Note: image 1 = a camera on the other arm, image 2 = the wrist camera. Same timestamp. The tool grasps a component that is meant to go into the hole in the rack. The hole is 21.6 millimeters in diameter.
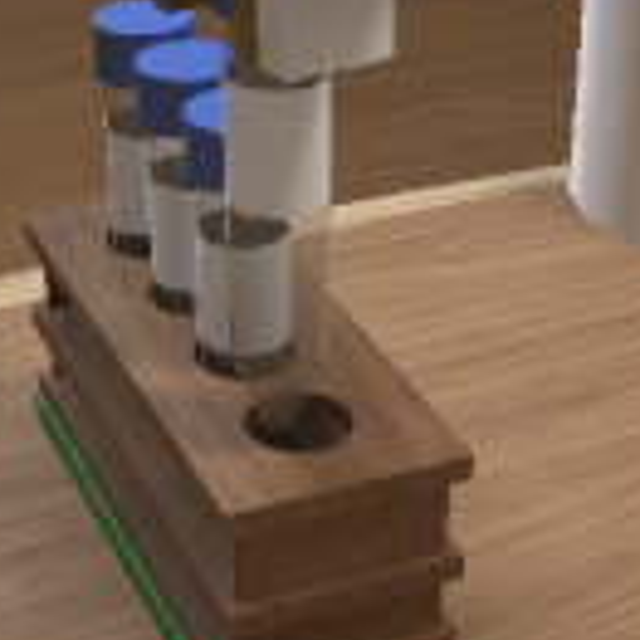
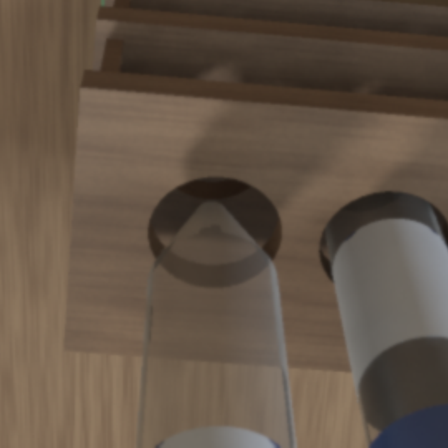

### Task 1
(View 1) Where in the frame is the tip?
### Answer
(277, 423)
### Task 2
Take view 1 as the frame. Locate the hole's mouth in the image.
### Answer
(298, 421)
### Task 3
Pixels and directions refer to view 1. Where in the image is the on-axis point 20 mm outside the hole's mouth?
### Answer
(299, 333)
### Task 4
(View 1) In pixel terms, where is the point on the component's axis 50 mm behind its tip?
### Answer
(277, 190)
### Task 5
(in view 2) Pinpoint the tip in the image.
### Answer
(211, 213)
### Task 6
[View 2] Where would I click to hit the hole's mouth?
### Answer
(215, 233)
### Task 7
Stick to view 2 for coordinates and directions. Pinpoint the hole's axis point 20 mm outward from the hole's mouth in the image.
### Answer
(217, 324)
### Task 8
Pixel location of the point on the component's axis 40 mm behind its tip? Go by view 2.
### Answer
(215, 423)
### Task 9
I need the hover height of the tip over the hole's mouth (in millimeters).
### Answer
1.5 mm
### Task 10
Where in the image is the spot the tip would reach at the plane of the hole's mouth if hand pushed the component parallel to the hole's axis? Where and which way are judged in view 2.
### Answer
(211, 207)
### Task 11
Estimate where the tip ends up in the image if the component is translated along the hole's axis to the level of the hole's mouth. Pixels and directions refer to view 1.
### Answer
(277, 430)
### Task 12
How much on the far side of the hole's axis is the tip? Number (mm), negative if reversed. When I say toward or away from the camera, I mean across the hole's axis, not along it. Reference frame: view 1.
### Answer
-3.0
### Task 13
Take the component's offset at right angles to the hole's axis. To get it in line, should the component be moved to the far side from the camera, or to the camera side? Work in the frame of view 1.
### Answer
To the far side from the camera, 3.0 mm.
